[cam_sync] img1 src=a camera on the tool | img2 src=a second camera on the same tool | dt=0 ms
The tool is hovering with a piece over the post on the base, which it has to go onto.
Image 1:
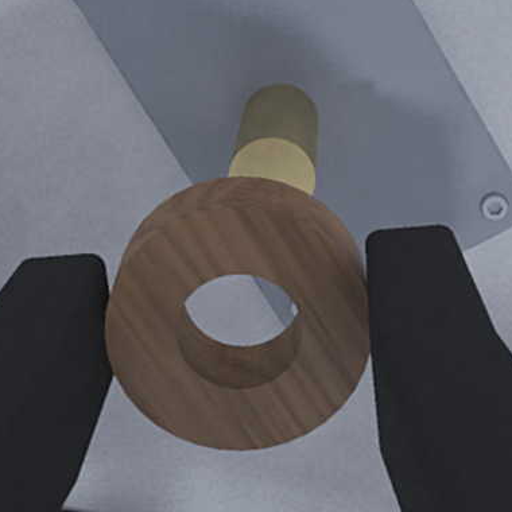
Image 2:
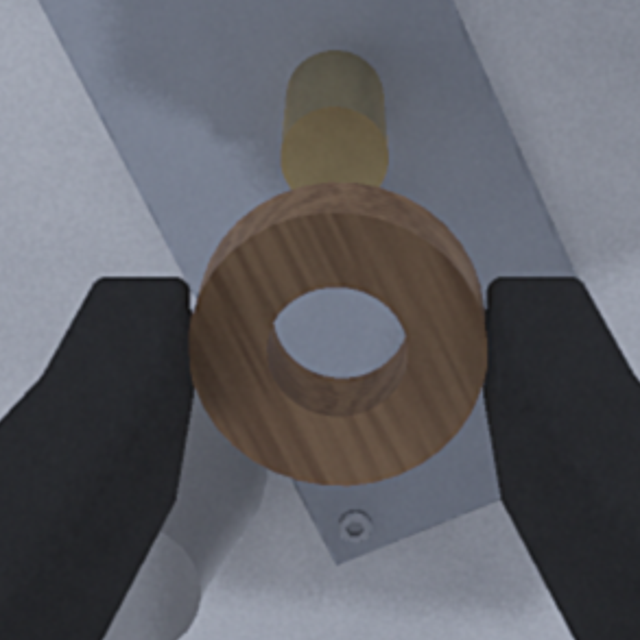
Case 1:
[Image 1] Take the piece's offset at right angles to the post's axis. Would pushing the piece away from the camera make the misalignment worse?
No

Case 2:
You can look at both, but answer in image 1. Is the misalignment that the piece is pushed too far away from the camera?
No

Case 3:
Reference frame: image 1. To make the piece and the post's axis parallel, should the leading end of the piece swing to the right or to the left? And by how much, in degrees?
Right, 2°

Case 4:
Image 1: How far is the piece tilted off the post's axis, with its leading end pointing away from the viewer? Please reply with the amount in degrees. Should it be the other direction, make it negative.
1
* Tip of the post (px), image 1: [271, 179]
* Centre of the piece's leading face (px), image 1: [242, 292]
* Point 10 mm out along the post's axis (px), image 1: [267, 206]
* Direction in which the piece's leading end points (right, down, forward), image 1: [-0.03, -0.23, 0.97]
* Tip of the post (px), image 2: [334, 158]
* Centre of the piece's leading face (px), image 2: [341, 316]
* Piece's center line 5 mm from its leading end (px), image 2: [339, 336]
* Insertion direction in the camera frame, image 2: [0.00, -0.35, 0.94]
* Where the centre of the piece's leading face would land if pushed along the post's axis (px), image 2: [340, 183]
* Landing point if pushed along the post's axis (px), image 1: [264, 159]
